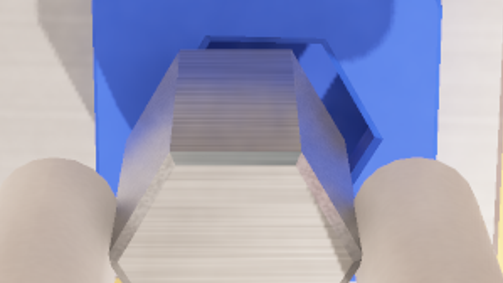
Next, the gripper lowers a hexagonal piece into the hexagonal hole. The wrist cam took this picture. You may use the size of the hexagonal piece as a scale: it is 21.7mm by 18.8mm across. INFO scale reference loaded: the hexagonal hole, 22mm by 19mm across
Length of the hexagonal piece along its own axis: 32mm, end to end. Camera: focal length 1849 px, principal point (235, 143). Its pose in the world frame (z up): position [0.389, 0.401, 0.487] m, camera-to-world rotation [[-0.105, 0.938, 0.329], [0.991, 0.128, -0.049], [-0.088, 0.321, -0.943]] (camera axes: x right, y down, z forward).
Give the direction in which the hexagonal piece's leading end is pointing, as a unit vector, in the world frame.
[0.01, -0.09, -1.00]
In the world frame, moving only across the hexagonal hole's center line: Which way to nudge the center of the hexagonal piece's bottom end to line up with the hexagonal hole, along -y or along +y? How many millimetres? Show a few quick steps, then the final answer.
Move right ≈ 2.8 mm, along [0.13, 0.99, 0.00]
Move farther from the camera ≈ -0.6 mm, along [0.99, -0.13, 0.00]
y: 2.8 × 0.99 + -0.6 × -0.13 = 2.8 mm
Answer: +y, 2.8 mm
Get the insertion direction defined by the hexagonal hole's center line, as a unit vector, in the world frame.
[0.00, 0.00, -1.00]
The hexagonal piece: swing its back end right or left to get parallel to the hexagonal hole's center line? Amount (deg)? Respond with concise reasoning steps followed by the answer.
Leading end at (235, 137)
30 mm back along its center line: (235, 251)
If it were straight, that would be at (204, 250)
The difference has a component of 30.6 px right
At about 11.84 px/mm, that's 30.6 / 11.84 = 2.6 mm
Its back end leans asin(2.6 / 30) = 5° that way, so its leading end points left
Answer: left, 5°
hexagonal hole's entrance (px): (264, 136)
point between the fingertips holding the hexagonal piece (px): (235, 229)
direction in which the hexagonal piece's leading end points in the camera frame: [0.00, -0.32, 0.95]
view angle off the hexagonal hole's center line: 19°
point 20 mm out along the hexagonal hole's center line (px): (248, 206)
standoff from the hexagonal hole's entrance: 1.0 mm
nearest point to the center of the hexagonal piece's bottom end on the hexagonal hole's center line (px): (263, 139)
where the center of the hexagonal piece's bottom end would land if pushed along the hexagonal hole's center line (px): (236, 134)
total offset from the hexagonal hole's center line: 2.8 mm
